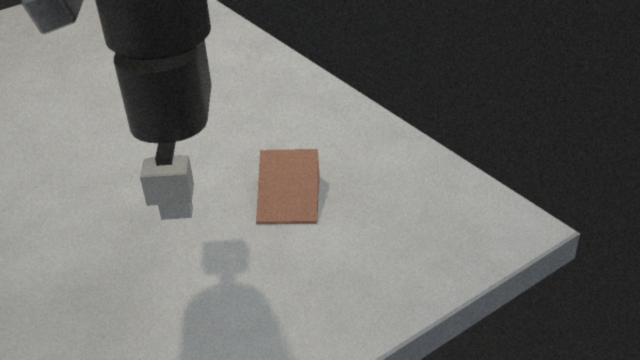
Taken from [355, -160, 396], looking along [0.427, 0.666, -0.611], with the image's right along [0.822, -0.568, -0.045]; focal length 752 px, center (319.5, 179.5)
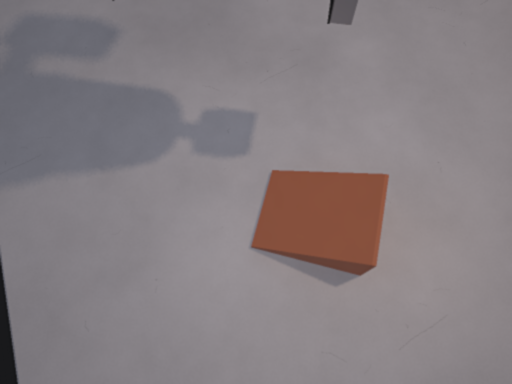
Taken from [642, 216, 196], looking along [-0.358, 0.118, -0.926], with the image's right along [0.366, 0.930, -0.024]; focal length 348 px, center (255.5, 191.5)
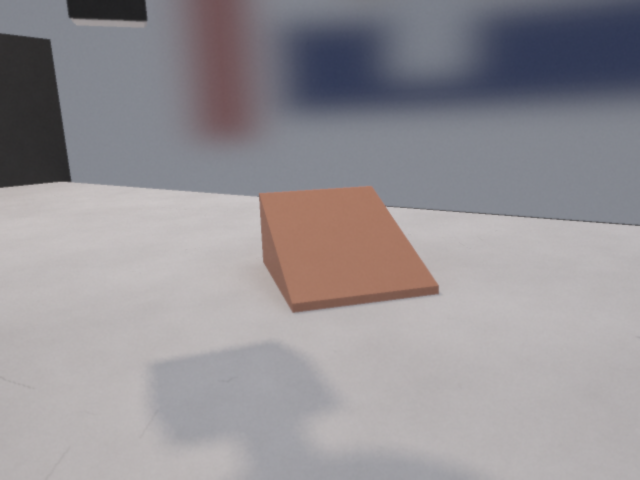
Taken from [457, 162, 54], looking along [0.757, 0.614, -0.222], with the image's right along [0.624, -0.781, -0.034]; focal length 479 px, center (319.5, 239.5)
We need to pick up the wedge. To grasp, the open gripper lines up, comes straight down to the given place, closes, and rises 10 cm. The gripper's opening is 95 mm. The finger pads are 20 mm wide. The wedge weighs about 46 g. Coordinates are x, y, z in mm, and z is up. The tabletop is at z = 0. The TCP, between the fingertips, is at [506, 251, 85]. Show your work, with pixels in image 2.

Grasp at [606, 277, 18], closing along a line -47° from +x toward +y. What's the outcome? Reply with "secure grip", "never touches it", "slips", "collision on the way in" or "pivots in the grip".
Open fingertips: [311, 305] and [373, 148]
Their height above the table: 18 mm
Way in: clear.
The fingers overlap it by 12 mm from their tips.
Width at the pads: 52 mm
Once gripped, the pads press on it about 15° from head-on.
Weight: about 46 g
Center of mass: [331, 219], 8 mm horizontally from the middle of where it's gripped
The pads can hold that.
Answer: secure grip
